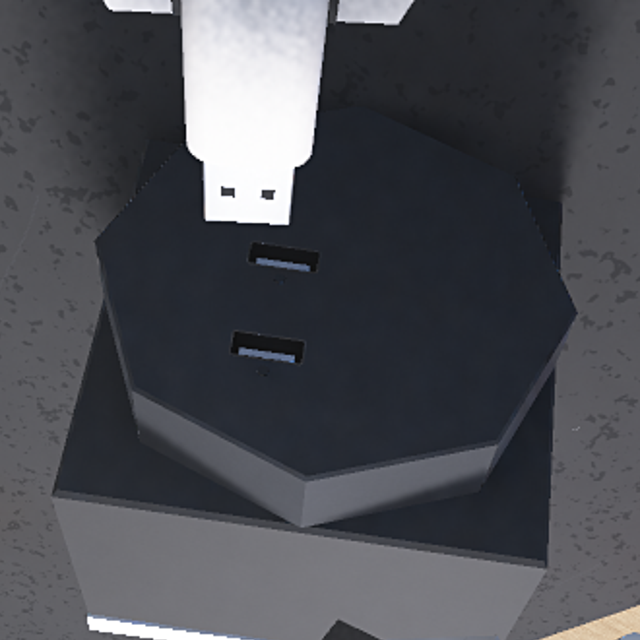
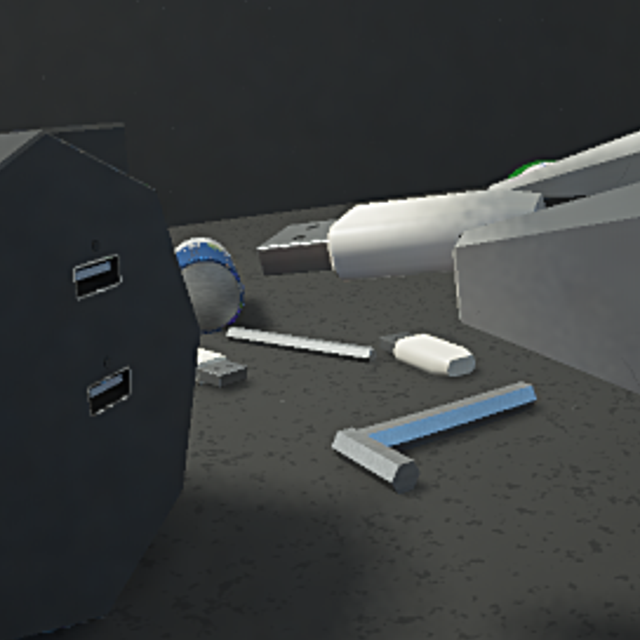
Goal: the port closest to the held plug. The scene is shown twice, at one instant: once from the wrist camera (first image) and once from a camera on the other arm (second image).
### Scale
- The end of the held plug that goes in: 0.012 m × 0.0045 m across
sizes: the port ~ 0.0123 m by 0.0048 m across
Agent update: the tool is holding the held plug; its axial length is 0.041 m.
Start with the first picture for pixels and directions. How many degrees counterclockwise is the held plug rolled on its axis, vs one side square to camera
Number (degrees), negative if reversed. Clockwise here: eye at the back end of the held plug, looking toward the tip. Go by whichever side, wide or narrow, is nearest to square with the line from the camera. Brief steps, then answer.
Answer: Across its tip, its midline runs from [204, 207] to [289, 212]
Square to the camera, that would run from [204, 206] to [289, 213]
So it's rolled about 1° counterclockwise
Answer: +1
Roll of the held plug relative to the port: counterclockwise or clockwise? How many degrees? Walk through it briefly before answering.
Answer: Across its tip, its midline runs from [204, 207] to [289, 212]
Matched to the port, that would run from [204, 202] to [289, 217]
So it's rolled about 8° counterclockwise
Answer: Counterclockwise, 8°
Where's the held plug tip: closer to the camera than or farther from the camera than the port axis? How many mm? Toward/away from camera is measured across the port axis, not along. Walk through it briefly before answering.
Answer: The first picture: tip at [247, 209], port at [267, 347]
The second picture: tip at [276, 250], port at [97, 276]
Let g be the gap along the axis, d the offset away from the first picture's camera, and s the offset to the right in the first picture
s ≈ -3.7 mm
In the first picture it looks 18.1 mm out along the axis: 0.66 g + 0.75 d + 0.01 s = 18.1
In the second picture it looks -4.8 mm across the axis (down is positive): 0.94 d + 0.34 s = -4.8
Solving: g = 31.8 mm, d = -3.8 mm
Answer: Closer, 3.8 mm
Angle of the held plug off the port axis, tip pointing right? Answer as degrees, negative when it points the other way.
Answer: -1
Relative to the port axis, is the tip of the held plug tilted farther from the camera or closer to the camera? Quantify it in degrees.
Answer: Farther, 7°
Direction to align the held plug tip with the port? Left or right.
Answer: Right
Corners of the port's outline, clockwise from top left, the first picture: [234, 331], [304, 341], [301, 364], [230, 353]
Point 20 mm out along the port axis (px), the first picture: [271, 257]
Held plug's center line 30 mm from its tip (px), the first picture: [254, 13]
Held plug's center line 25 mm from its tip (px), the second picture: [432, 233]
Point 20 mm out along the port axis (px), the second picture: [200, 279]
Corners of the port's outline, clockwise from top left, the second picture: [74, 269], [117, 255], [119, 282], [77, 297]
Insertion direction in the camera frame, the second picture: [-0.88, -0.04, 0.47]
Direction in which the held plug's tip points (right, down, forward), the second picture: [-0.85, 0.07, 0.53]
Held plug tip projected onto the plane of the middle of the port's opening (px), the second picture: [106, 248]
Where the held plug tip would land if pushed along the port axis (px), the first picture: [245, 364]
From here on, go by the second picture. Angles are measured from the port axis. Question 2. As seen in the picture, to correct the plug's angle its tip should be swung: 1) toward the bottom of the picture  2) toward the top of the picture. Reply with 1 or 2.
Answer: 2
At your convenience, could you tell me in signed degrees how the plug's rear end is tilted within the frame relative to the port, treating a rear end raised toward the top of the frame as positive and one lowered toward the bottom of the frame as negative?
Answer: +6°
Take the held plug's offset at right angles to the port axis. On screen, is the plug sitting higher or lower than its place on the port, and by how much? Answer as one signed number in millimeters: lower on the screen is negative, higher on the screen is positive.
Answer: +4.7 mm
